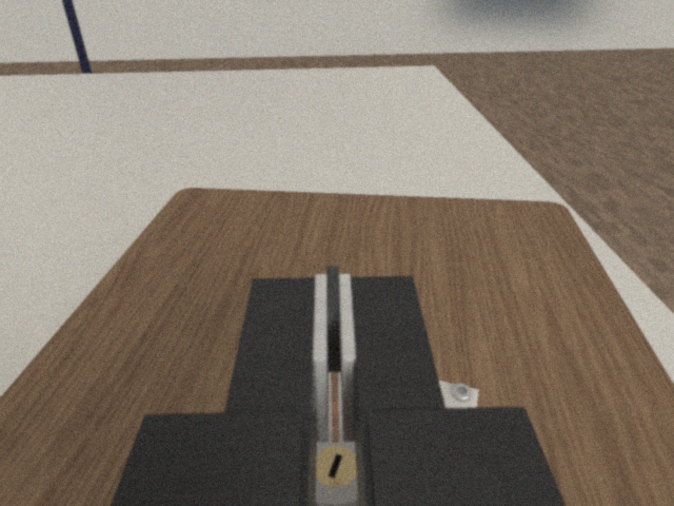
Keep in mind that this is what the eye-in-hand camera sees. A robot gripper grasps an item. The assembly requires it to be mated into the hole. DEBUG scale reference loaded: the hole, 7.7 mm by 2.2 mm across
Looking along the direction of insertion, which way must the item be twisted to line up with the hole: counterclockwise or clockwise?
clockwise
